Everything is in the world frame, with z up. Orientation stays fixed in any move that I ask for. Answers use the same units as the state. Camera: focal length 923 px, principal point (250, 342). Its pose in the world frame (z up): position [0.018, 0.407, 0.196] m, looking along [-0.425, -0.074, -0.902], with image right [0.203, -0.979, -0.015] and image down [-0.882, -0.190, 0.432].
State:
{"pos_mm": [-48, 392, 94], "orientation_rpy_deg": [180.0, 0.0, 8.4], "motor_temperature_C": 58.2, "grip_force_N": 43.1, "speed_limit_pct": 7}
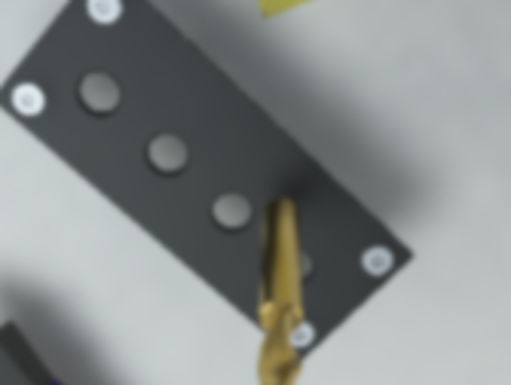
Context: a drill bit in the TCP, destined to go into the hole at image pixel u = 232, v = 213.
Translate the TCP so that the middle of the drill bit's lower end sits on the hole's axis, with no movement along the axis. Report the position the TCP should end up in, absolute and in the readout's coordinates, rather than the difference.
[-52, 401, 94]
